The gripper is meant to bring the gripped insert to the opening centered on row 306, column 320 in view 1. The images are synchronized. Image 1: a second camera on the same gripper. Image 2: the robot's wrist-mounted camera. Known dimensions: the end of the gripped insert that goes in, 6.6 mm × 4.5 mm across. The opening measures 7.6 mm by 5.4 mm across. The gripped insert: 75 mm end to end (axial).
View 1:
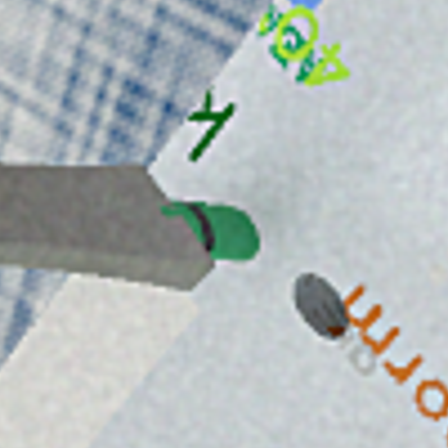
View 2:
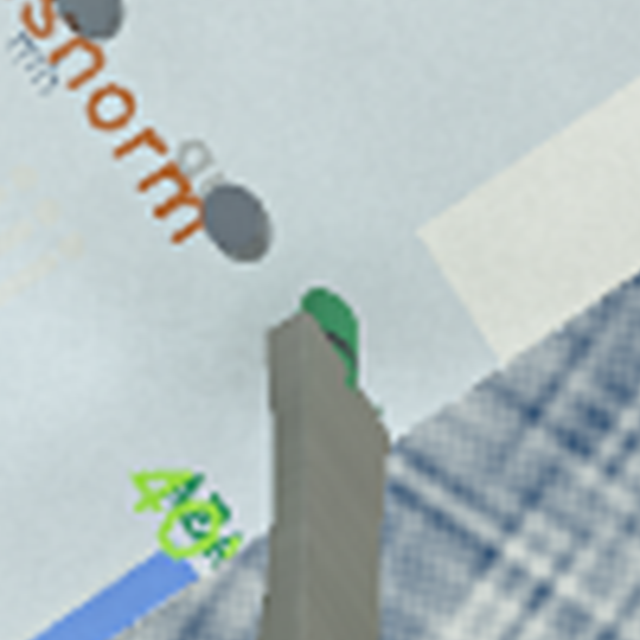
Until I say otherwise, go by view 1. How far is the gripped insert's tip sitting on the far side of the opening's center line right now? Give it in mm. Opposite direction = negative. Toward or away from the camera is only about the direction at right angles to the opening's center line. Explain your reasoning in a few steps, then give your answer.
View 1: tip at (236, 233), opening at (320, 306)
View 2: tip at (328, 319), opening at (237, 223)
Let g be the gap along the axis, d the offset away from view 1's camera, and s the offset downward in view 1
s ≈ -9.2 mm
In view 1 it looks 5.7 mm out along the axis: 0.63 g + 0.77 d + 0.03 s = 5.7
In view 2 it looks 0.2 mm across the axis (right is positive): 0.8 d + 0.6 s = 0.2
Solving: g = 0.7 mm, d = 7.2 mm
Answer: 7.2
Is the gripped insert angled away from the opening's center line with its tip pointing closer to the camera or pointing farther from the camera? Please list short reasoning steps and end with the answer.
Tip at (236, 233)
30 mm back along its center line: (70, 219)
If it were straight, that would be at (28, 284)
The difference has a component of 49.2 px closer to the camera
At about 7.6 px/mm, that's 49.2 / 7.6 = 6.5 mm
Its rear end leans asin(6.5 / 30) = 13° that way, so its tip points farther from the camera
Answer: Farther
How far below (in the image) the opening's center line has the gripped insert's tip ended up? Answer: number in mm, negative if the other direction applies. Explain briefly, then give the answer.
Tip at (236, 233), opening at (320, 306)
Gap along the axis ≈ 0.7 mm
Pushed straight in, it lands at (241, 232)
Its miss has a component of 91.5 px up in the image
Scale that way ≈ 9.95 px/mm
Offset = 91.5 / 9.95 = 9.2 mm
Answer: -9.2
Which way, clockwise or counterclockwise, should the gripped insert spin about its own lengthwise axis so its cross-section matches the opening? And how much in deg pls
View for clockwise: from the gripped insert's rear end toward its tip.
1° counterclockwise
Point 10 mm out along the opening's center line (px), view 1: (255, 324)
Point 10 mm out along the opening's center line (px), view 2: (257, 245)
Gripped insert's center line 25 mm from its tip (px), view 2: (327, 446)
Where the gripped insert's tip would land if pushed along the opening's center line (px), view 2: (327, 318)
